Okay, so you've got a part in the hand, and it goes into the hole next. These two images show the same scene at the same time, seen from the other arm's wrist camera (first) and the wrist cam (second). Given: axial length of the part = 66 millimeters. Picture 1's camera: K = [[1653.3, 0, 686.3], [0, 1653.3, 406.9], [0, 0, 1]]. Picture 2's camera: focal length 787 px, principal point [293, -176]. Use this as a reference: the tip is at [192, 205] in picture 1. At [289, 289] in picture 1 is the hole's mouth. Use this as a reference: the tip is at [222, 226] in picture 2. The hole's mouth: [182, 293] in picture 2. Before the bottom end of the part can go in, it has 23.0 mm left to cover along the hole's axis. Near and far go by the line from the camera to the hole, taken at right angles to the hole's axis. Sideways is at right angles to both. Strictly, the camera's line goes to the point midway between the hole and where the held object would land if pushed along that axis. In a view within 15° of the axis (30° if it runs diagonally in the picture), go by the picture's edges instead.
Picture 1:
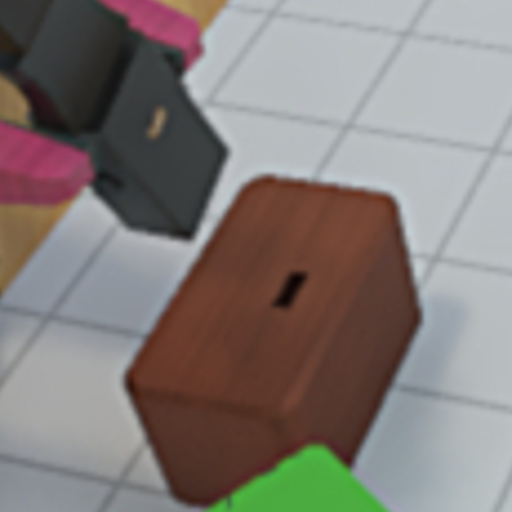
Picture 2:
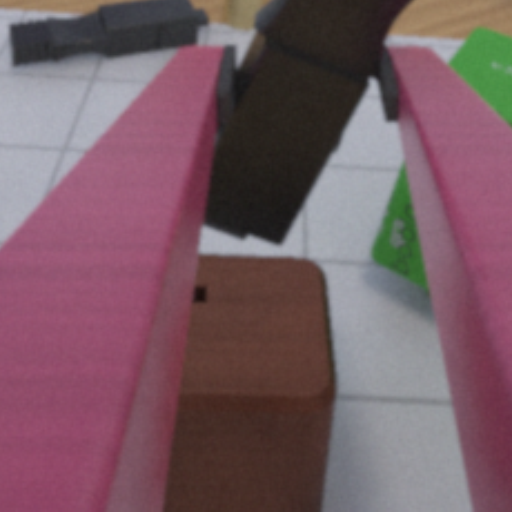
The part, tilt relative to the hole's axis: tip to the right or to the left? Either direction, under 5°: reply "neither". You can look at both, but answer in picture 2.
Left

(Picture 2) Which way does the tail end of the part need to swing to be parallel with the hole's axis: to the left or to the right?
Left

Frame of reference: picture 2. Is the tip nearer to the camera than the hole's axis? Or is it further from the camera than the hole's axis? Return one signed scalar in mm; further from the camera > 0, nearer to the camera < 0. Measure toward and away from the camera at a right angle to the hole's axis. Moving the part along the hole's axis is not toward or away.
-9

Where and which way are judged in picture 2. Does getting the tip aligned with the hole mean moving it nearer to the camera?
No

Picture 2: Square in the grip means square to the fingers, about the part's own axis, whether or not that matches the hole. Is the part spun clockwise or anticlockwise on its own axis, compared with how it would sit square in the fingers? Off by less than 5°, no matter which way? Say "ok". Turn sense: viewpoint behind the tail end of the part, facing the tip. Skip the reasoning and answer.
ok

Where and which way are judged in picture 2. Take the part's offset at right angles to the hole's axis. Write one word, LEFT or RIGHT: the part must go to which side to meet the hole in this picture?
LEFT

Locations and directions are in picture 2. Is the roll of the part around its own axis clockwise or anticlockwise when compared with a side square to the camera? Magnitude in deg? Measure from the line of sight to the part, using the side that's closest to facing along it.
Anticlockwise, 16°
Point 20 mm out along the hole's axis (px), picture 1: [263, 200]
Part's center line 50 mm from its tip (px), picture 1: [38, 18]
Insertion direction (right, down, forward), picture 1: [0.03, 0.65, 0.76]
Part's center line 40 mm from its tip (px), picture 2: [325, 28]
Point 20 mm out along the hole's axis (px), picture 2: [187, 202]
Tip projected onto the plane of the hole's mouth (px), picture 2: [215, 336]
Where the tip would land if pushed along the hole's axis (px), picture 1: [228, 308]

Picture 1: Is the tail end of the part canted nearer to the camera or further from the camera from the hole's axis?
Nearer

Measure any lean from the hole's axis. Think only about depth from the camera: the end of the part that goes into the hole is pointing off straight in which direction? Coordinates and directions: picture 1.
Away from the camera
